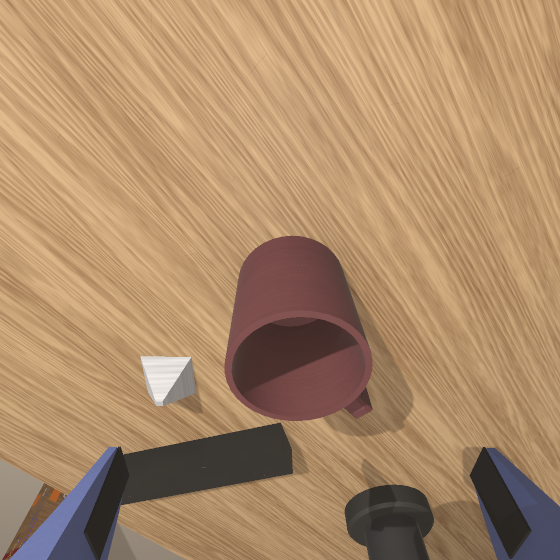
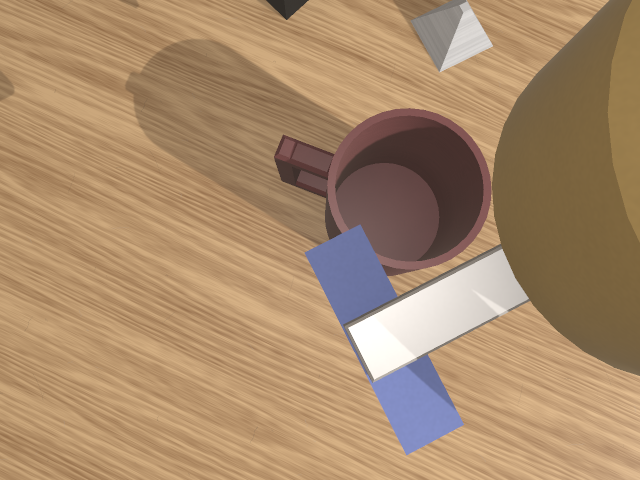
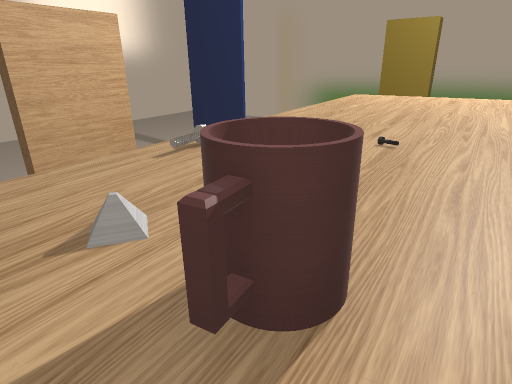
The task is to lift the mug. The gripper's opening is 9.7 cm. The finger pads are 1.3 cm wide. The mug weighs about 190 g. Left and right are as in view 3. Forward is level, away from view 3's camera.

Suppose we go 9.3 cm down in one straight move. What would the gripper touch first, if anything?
Nothing
